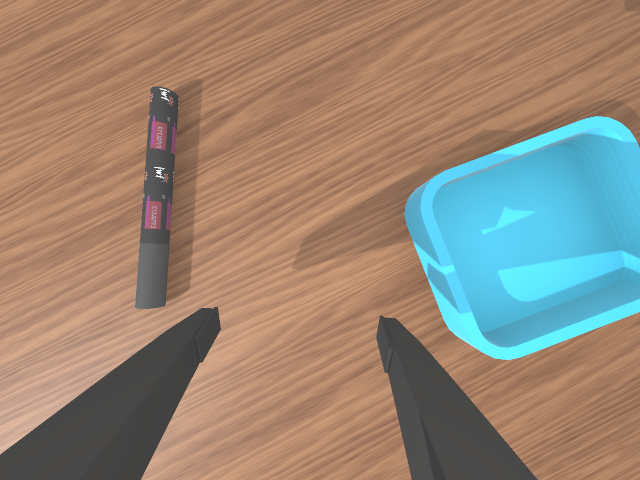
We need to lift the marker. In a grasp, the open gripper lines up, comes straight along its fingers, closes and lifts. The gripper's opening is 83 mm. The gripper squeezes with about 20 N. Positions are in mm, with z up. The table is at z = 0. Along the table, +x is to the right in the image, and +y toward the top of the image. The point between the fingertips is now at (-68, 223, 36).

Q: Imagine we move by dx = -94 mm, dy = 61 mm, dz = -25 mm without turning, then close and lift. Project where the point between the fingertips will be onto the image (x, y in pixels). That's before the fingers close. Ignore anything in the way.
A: (155, 213)

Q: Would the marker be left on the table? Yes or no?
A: No
